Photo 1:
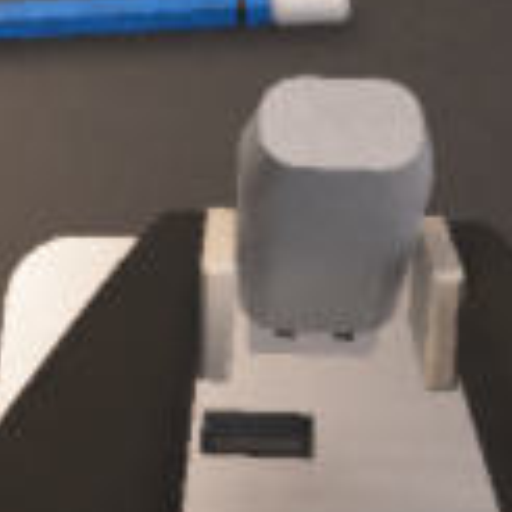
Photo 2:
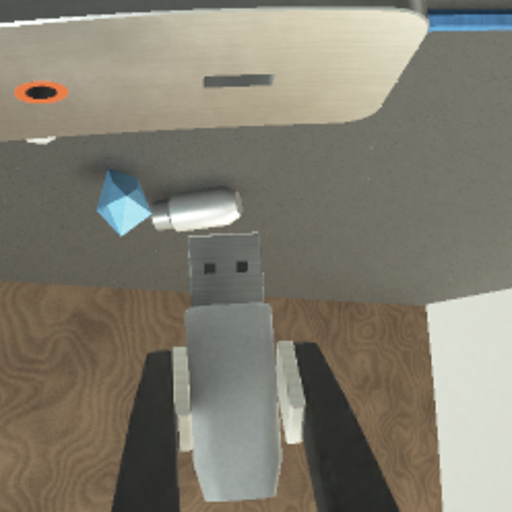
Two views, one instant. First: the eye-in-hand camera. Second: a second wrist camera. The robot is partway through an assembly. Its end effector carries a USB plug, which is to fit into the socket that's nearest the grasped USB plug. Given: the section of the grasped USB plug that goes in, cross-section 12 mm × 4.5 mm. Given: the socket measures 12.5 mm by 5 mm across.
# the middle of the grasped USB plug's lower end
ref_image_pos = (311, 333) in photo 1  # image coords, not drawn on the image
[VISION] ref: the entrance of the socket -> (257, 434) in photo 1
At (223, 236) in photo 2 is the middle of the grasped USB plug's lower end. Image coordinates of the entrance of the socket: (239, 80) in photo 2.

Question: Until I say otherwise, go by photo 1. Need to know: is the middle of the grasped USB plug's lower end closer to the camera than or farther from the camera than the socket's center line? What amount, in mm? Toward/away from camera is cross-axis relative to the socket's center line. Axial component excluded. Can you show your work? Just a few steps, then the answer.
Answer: Photo 1: tip at (311, 333), socket at (257, 434)
Photo 2: tip at (223, 236), socket at (239, 80)
Let g be the gap along the axis, d the offset away from photo 1's camera, and s the offset to the right in photo 1
s ≈ 4.5 mm
In photo 1 it looks 9.5 mm out along the axis: 0.28 g + 0.96 d - 0.04 s = 9.5
In photo 2 it looks 25.7 mm out along the axis: 0.91 g + 0.41 d - 0.07 s = 25.7
Solving: g = 27.7 mm, d = 2.0 mm
Final answer: Farther, 2.0 mm

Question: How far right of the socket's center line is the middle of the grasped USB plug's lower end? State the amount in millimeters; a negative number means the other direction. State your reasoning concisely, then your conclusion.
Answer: Tip at (311, 333), socket at (257, 434)
Gap along the axis ≈ 27.7 mm
Pushed straight in, it lands at (300, 419)
Its miss has a component of 41.1 px right
Scale that way ≈ 9.13 px/mm
Offset = 41.1 / 9.13 = 4.5 mm
Final answer: 4.5

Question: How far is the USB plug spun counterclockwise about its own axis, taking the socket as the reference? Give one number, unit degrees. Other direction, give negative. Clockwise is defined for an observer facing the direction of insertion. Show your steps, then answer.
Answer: Across its tip, its midline runs from (247, 330) to (374, 335)
Matched to the socket, that would run from (247, 330) to (374, 335)
So it's rolled about 0°
Final answer: 0

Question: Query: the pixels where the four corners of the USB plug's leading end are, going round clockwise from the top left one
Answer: (248, 308), (374, 313), (374, 358), (246, 353)

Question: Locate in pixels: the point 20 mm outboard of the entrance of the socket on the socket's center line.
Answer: (260, 375)

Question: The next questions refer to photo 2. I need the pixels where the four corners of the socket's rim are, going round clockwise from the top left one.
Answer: (203, 76), (275, 73), (272, 85), (203, 88)

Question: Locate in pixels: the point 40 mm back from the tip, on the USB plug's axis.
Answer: (238, 477)

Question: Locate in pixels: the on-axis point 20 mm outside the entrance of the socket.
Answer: (247, 188)

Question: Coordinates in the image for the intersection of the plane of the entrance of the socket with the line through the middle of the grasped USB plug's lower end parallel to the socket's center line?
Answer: (212, 86)
